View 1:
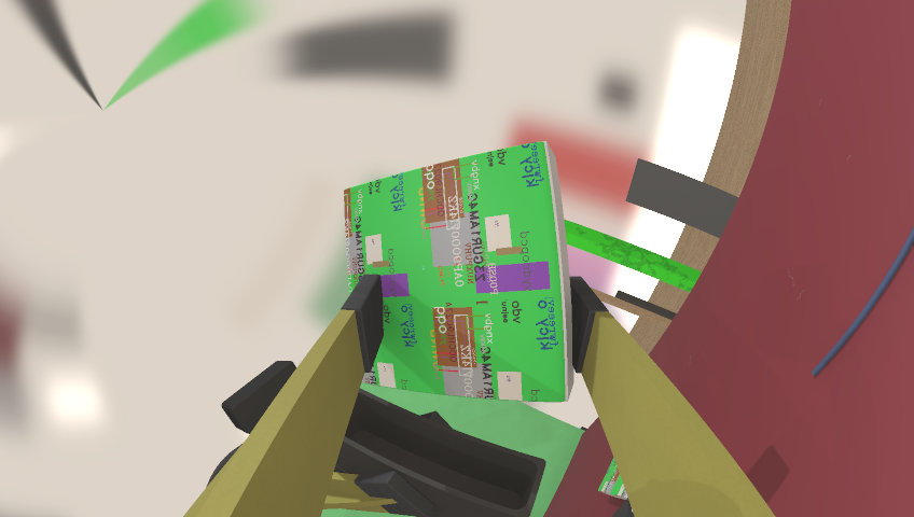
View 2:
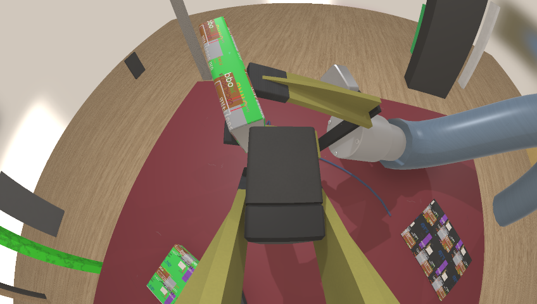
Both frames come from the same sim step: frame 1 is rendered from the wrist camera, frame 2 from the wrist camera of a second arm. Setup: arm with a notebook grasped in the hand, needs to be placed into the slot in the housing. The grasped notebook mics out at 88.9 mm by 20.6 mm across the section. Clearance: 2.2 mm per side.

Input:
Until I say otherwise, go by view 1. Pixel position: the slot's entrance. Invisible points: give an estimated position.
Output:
(425, 448)
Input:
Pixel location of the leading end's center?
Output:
(457, 386)
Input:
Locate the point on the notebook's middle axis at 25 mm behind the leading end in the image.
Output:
(452, 325)
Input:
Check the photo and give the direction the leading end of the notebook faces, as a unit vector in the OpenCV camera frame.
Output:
[0.08, 1.00, -0.04]
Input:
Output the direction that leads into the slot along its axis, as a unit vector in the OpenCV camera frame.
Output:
[-0.08, 0.91, 0.41]
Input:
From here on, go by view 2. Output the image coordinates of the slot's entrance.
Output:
(278, 169)
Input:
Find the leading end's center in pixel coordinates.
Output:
(252, 140)
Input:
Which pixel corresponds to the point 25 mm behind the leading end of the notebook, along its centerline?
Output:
(242, 111)
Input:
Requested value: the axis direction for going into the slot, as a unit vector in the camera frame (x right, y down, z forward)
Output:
[0.00, 0.88, -0.47]
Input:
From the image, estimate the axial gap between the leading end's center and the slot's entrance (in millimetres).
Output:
24.7
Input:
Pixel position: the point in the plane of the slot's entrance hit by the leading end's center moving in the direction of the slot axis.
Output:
(251, 171)
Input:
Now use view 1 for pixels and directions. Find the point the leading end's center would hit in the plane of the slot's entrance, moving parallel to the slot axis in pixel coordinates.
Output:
(453, 422)
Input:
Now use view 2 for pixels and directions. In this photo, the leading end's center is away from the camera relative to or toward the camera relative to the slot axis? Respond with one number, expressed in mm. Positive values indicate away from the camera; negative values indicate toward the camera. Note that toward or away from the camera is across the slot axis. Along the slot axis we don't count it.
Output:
5.1
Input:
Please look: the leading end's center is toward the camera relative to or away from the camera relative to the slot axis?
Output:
Away
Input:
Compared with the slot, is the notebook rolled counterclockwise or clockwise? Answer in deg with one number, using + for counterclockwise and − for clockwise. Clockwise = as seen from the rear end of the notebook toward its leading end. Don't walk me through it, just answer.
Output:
-3
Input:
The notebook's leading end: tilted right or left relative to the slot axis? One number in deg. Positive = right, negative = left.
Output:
21
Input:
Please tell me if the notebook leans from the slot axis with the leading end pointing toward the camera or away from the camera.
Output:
Away
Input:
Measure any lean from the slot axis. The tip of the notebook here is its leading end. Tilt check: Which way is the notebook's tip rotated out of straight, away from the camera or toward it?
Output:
The tip is rotated 19° away from the camera.
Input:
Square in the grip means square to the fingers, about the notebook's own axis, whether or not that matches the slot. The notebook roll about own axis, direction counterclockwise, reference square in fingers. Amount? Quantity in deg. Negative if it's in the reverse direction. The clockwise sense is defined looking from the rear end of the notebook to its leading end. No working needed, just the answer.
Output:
-26
